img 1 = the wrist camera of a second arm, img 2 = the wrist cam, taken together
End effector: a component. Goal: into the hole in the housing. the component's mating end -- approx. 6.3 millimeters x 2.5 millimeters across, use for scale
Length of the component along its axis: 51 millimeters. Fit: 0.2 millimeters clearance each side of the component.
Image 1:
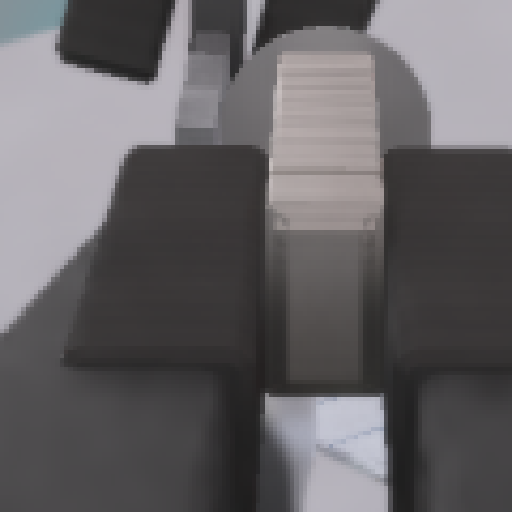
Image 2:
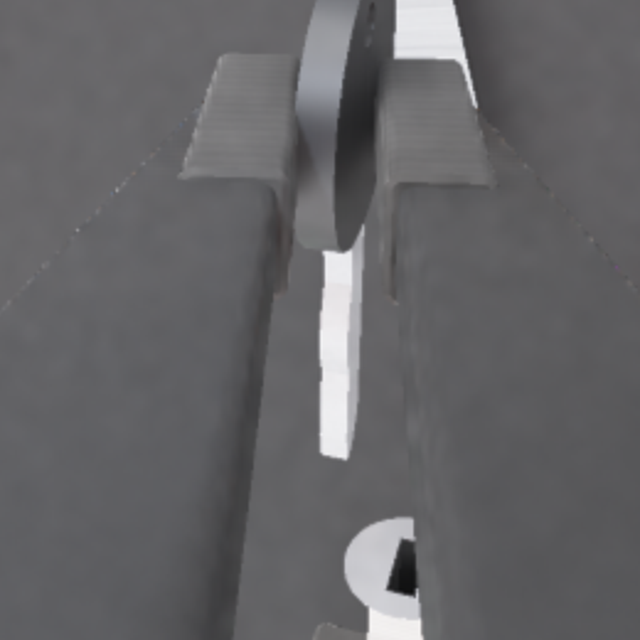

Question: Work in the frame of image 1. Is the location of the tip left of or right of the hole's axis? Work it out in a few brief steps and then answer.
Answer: Tip at (194, 142), hole at (325, 130)
Gap along the axis ≈ 9.8 mm
Pushed straight in, it lands at (186, 183)
Its miss has a component of 139.5 px left
Scale that way ≈ 17.15 px/mm
Offset = 139.5 / 17.15 = 8.1 mm
Answer: left

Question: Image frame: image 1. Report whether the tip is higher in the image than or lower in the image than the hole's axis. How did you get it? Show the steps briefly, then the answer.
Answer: Tip at (194, 142), hole at (325, 130)
Gap along the axis ≈ 9.8 mm
Pushed straight in, it lands at (186, 183)
Its miss has a component of 53.3 px down in the image
Scale that way ≈ 16.72 px/mm
Offset = 53.3 / 16.72 = 3.2 mm
Answer: lower

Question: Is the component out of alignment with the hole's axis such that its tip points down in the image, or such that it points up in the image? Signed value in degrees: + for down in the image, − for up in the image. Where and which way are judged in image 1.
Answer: -3

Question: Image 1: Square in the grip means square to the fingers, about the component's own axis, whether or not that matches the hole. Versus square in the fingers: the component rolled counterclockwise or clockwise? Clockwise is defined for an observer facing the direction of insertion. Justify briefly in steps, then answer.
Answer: Across its tip, its midline runs from (174, 141) to (214, 143)
Square in the fingers, that would run from (174, 137) to (214, 147)
So it's rolled about 12° clockwise
Answer: clockwise

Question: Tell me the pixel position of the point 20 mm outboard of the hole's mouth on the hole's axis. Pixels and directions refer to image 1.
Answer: (326, 57)

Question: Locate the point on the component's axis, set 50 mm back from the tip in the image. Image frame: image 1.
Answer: (224, 20)

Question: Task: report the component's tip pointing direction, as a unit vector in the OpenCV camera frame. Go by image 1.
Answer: [-0.01, 0.10, -1.00]

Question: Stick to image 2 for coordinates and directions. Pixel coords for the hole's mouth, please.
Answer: (407, 567)

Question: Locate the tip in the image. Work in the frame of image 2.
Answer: (336, 450)

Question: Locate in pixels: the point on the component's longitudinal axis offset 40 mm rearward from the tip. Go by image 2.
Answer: (347, 87)

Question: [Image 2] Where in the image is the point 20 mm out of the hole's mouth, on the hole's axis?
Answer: (415, 409)

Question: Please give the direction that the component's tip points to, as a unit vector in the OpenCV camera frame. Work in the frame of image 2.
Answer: [-0.01, 0.92, 0.40]

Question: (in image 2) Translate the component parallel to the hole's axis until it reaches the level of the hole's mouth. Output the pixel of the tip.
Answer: (335, 524)
